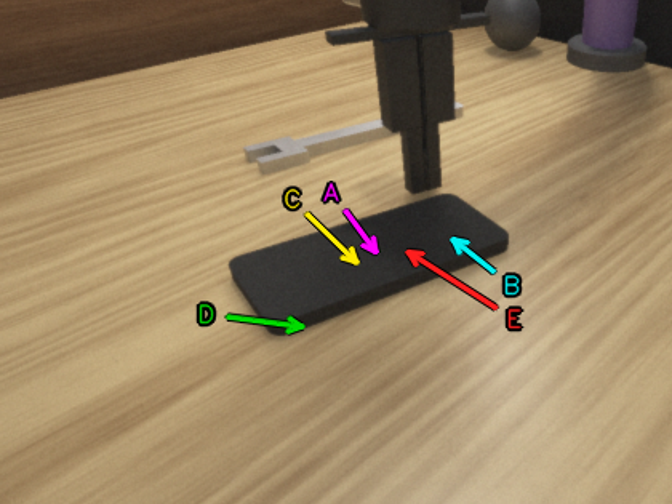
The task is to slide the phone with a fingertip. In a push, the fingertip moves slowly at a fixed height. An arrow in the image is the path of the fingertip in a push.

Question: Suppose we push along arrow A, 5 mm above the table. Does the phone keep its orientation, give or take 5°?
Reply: Yes
